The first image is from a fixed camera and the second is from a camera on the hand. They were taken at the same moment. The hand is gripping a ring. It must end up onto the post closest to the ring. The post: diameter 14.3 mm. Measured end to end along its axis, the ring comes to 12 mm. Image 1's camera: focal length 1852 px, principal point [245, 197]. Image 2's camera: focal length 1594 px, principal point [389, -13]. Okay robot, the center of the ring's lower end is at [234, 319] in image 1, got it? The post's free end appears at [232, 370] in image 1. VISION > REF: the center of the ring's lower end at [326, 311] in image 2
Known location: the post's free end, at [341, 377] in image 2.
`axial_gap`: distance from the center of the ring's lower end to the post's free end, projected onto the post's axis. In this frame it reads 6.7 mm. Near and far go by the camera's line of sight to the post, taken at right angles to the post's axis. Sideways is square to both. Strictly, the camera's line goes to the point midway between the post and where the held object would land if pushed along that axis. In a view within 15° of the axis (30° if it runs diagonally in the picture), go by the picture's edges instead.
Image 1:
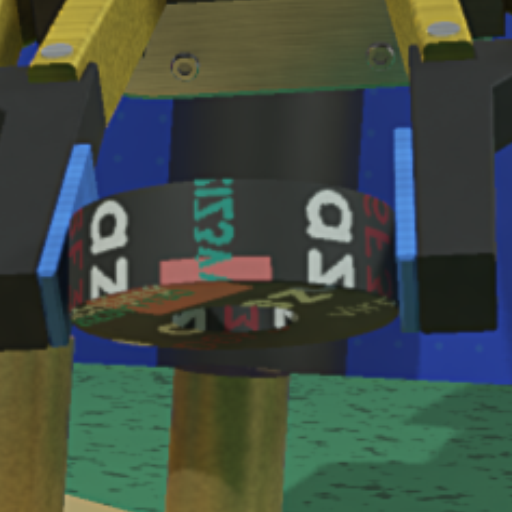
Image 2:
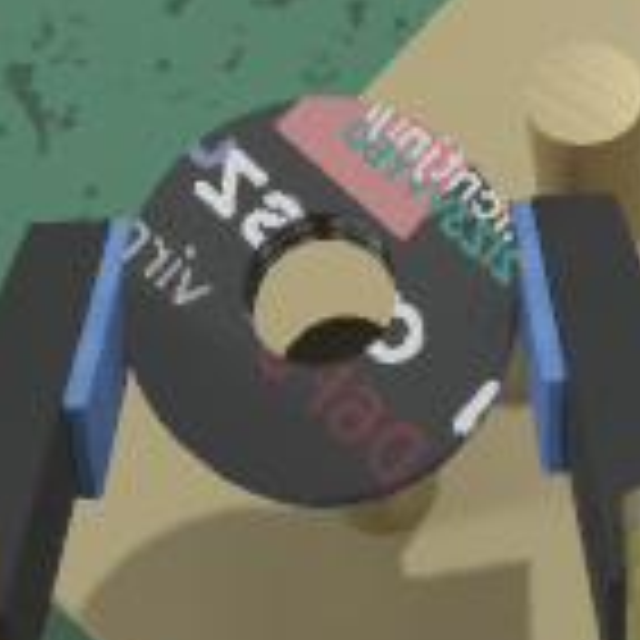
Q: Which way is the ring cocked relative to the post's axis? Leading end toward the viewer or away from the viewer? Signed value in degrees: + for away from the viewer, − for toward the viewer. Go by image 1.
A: -16
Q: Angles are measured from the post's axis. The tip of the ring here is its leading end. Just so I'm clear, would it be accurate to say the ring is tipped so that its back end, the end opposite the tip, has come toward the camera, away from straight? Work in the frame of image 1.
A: No
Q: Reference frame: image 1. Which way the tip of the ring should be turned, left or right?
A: It should be turned to the left.
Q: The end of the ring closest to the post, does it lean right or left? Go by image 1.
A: It leans right.
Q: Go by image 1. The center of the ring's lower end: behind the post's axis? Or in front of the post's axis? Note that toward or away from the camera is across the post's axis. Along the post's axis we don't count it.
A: in front
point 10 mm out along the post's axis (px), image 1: [237, 289]
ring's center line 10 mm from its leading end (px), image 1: [233, 238]
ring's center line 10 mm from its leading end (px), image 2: [321, 292]
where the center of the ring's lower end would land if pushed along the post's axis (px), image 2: [337, 337]
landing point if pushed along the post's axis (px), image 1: [231, 374]
